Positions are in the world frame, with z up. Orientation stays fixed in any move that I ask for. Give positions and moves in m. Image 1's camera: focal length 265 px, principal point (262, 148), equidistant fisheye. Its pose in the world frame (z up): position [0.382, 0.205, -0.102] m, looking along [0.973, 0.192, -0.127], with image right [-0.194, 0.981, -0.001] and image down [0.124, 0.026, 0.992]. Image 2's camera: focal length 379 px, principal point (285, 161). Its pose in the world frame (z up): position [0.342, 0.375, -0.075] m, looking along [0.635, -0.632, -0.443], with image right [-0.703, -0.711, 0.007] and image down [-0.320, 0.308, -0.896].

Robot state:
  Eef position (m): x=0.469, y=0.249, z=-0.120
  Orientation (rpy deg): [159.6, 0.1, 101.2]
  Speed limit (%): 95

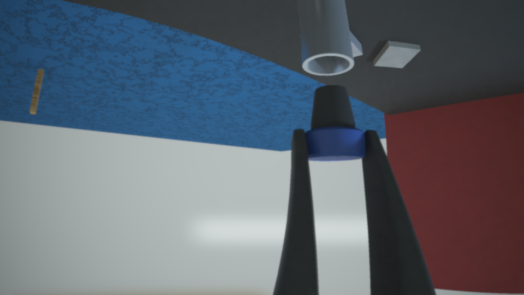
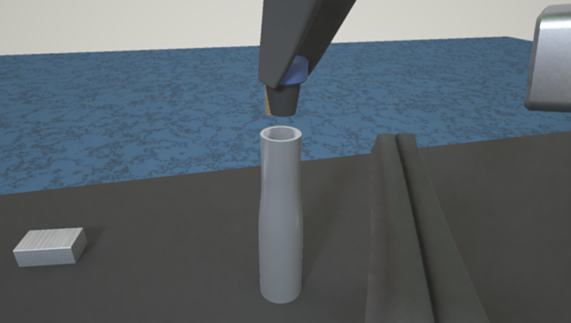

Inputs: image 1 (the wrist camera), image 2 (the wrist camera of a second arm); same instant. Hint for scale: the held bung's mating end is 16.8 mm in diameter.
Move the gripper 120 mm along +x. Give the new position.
x=0.589, y=0.249, z=-0.120
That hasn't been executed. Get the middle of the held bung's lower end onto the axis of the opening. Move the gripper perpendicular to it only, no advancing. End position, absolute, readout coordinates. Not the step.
x=0.470, y=0.249, z=-0.120
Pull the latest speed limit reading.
95%
